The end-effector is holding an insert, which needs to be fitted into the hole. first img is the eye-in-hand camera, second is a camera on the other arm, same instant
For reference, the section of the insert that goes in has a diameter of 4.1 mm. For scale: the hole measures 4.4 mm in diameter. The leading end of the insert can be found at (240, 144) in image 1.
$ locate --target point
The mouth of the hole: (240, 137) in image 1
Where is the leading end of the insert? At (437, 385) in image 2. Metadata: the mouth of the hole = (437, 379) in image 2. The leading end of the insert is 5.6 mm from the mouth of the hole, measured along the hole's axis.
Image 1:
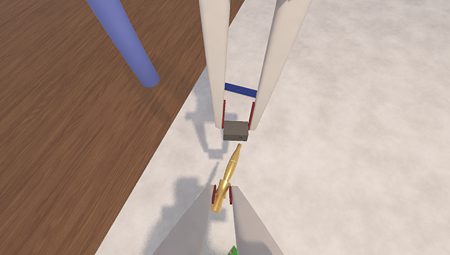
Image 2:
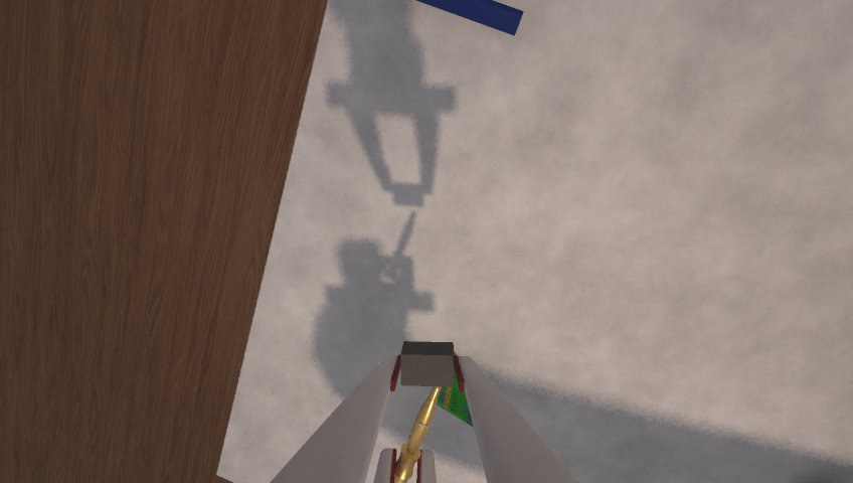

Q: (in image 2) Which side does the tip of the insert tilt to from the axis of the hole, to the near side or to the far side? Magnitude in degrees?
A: Near side, 1°
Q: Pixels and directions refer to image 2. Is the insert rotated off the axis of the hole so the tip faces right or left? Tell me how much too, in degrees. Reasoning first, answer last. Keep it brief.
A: Tip at (437, 385)
50 mm back along its center line: (404, 466)
If it were straight, that would be at (436, 473)
The difference has a component of 32.2 px left
At about 1.91 px/mm, that's 32.2 / 1.91 = 16.9 mm
Its tail end leans asin(16.9 / 50) = 20° that way, so its tip points right
Final answer: Right, 20°
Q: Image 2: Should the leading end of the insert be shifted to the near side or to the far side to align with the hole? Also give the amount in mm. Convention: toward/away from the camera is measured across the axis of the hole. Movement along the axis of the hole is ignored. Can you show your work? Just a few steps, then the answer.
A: Image 2: tip at (437, 385), hole at (437, 379)
Image 1: tip at (240, 144), hole at (240, 137)
Let g be the gap along the axis, d the offset away from image 2's camera, and s the offset to the right in image 2
s ≈ -0.1 mm
In image 2 it looks 2.9 mm out along the axis: 0.85 g - 0.53 d = 2.9
In image 1 it looks 6.6 mm out along the axis: 0.88 g + 0.48 d + 0.05 s = 6.6
Solving: g = 5.6 mm, d = 3.5 mm
Final answer: Near side, 3.5 mm
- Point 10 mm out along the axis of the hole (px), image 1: (240, 147)
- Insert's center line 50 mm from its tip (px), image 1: (221, 192)
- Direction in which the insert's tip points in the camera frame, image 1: [0.37, -0.79, 0.48]
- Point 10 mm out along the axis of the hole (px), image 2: (437, 398)
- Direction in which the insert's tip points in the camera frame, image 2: [0.34, -0.92, -0.20]
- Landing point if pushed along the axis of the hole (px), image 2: (437, 375)
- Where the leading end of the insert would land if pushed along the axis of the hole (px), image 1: (240, 139)
